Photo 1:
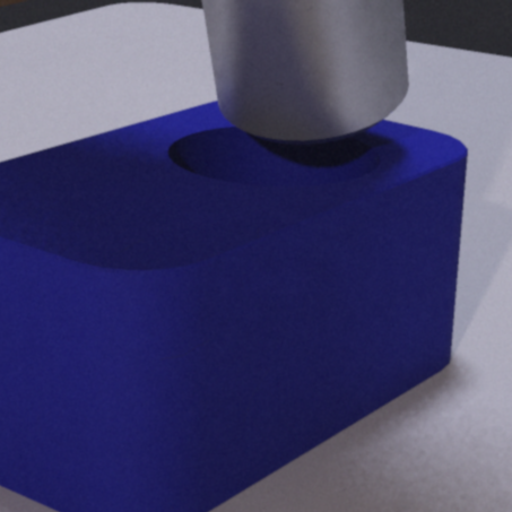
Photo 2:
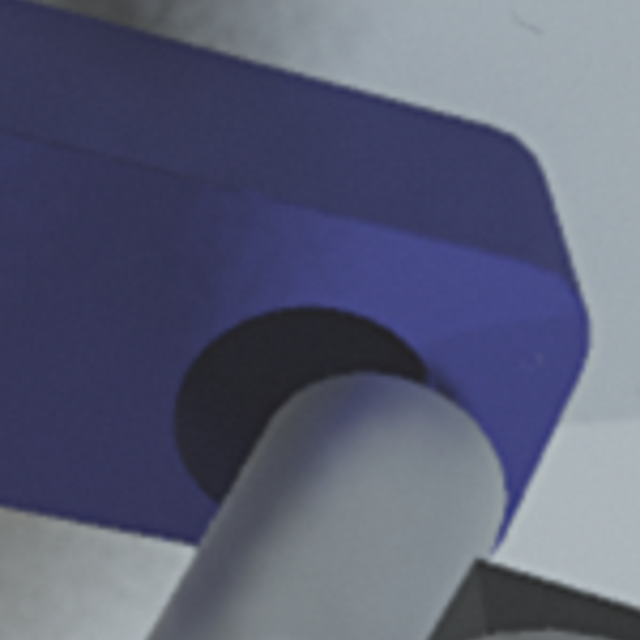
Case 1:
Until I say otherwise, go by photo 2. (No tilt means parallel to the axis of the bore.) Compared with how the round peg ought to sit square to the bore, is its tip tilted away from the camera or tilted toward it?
Away from the camera
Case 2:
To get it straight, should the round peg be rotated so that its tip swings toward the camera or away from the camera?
Toward the camera
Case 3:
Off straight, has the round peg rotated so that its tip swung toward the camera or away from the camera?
Away from the camera
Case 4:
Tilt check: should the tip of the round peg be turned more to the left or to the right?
left
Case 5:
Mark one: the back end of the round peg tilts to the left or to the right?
left
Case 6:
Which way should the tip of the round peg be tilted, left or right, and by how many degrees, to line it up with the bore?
Left, 17 degrees
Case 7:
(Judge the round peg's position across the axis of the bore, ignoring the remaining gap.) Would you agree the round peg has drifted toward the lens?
No
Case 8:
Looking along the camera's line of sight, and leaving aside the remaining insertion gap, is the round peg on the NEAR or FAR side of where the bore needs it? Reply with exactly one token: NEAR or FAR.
FAR
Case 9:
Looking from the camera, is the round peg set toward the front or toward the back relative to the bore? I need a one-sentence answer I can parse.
It is set toward the back.
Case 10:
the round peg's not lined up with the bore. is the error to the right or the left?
to the right
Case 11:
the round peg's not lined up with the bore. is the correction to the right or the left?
to the left
